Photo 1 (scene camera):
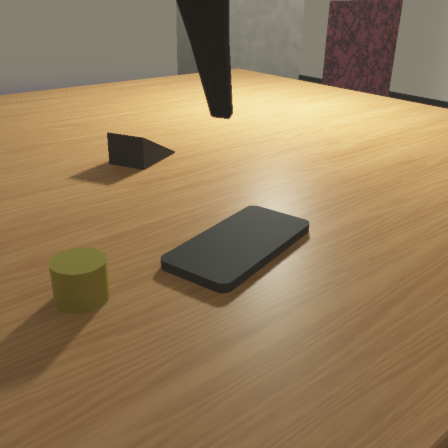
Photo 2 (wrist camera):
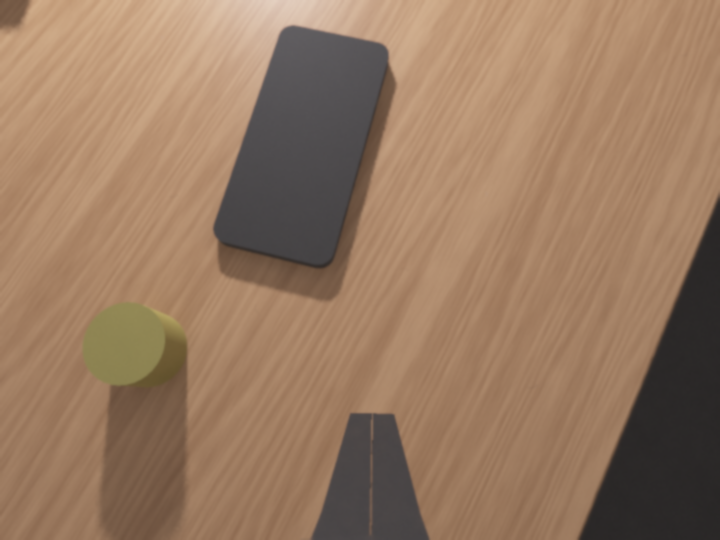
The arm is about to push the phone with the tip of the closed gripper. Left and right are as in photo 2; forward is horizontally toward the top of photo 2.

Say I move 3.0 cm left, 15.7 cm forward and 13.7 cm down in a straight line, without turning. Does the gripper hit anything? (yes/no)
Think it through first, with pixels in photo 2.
Path of the gripper's tip: (372, 419) to (321, 139)
Height above the table: 17.5 cm to 3.7 cm
Nothing is in the way.
Answer: no
